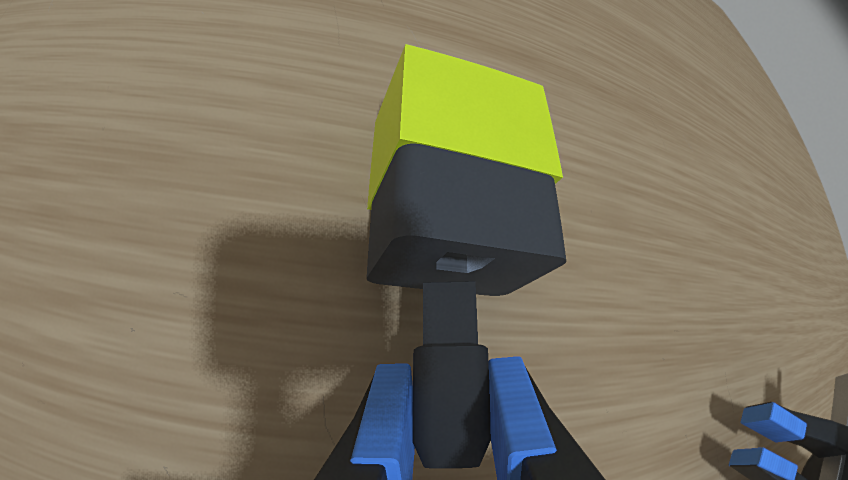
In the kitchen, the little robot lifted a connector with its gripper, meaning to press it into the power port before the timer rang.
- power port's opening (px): (461, 263)
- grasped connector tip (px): (449, 289)
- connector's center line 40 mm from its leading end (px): (451, 448)
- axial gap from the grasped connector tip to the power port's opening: 6.5 mm
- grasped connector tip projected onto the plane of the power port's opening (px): (449, 266)
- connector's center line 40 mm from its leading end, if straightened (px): (449, 447)
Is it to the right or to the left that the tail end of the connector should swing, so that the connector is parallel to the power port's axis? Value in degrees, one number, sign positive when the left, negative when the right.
+1
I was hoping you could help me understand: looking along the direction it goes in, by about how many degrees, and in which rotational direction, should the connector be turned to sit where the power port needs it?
23° clockwise
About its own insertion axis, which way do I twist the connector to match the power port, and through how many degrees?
Clockwise, through 23 degrees.
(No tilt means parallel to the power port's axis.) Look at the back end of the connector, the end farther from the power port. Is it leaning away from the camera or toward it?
Toward it
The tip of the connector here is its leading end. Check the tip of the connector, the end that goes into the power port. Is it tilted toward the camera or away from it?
Away from it
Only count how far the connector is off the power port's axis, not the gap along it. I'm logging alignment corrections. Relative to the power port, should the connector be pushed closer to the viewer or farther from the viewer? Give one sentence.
It should be pushed closer to the viewer.
